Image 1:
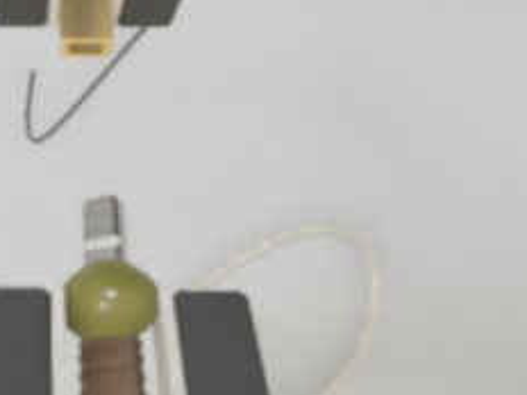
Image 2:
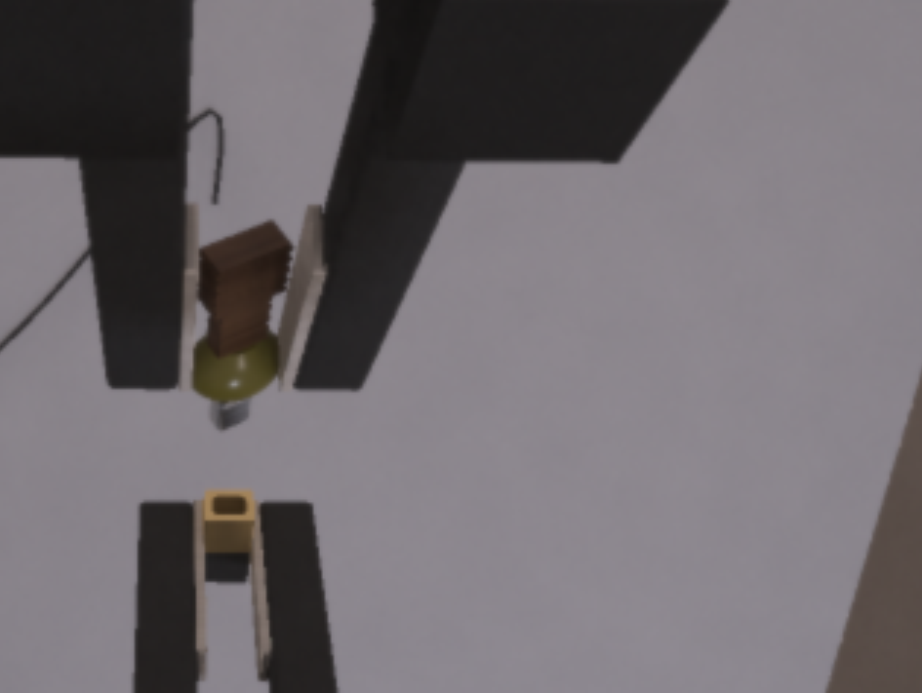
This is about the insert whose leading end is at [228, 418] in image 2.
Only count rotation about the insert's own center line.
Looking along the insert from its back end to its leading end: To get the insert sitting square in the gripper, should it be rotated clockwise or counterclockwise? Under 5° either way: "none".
clockwise
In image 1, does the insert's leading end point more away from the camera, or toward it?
away
